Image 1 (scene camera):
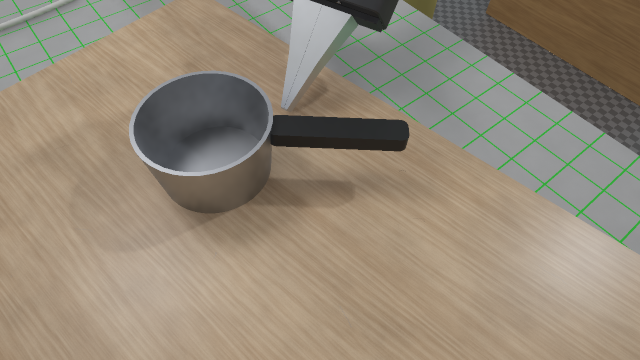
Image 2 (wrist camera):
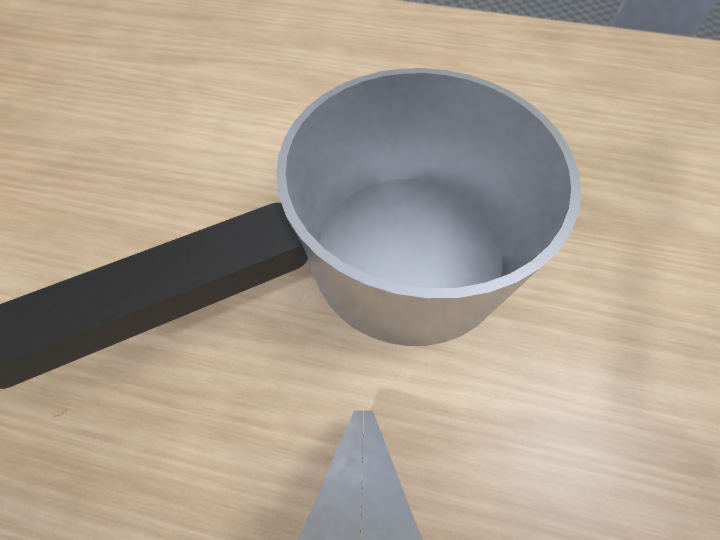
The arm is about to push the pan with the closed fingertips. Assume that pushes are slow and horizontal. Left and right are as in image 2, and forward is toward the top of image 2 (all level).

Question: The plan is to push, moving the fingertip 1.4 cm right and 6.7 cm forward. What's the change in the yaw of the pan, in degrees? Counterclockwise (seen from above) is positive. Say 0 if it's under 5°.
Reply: 0
